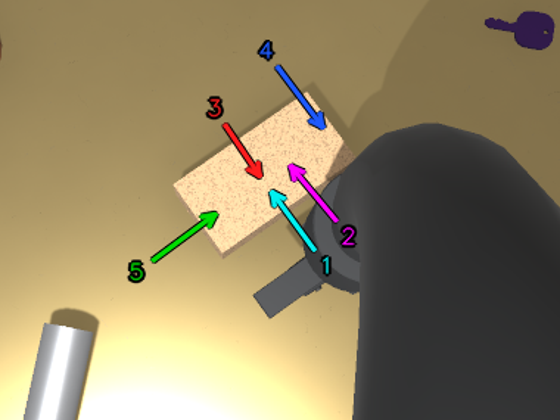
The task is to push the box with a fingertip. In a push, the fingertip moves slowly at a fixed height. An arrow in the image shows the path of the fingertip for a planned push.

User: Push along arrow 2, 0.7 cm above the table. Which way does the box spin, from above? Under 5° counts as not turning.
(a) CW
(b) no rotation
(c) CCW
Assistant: c
